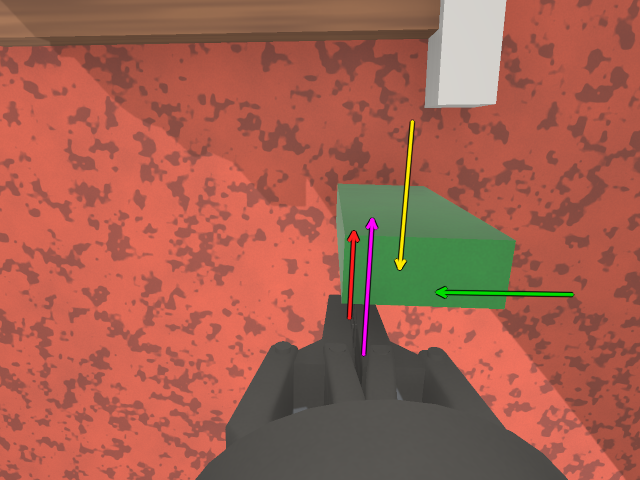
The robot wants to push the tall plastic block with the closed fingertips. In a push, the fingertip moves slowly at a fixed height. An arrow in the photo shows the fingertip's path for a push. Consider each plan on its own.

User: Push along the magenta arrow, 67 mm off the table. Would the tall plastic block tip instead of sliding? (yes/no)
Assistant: yes

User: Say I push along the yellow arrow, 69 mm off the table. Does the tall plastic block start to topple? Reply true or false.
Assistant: true
